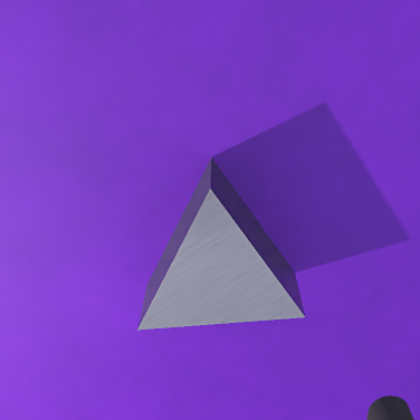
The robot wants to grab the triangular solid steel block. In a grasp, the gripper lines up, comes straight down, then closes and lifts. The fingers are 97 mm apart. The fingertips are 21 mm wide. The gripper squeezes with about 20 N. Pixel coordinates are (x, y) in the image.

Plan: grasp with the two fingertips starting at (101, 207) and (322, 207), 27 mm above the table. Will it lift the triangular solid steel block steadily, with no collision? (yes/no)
no
